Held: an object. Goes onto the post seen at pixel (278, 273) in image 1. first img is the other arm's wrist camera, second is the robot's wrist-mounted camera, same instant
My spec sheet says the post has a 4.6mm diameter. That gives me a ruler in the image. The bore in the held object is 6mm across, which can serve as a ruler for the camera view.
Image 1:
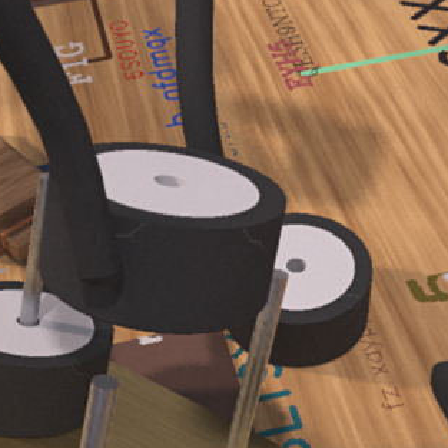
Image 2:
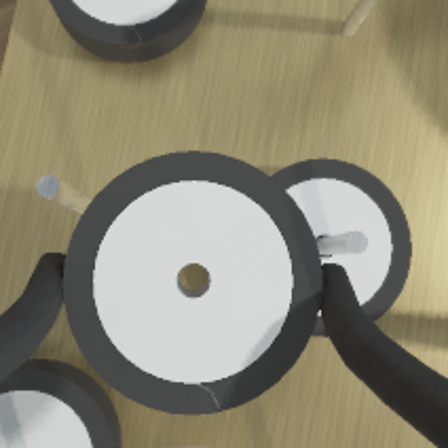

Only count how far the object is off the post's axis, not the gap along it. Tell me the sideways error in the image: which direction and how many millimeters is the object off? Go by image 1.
Left, 24.8 mm
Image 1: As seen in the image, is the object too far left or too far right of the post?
Too far left
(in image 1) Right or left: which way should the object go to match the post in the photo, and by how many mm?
Right, 24.8 mm
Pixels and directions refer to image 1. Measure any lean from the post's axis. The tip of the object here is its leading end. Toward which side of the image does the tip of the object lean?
Right
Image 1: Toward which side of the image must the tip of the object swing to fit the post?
Left
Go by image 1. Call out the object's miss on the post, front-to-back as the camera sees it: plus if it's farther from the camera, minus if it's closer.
-24.2 mm
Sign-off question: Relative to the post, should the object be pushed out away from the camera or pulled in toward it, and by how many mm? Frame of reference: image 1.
Out away from the camera, 24.2 mm
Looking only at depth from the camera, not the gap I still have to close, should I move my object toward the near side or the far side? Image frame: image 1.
Toward the far side.
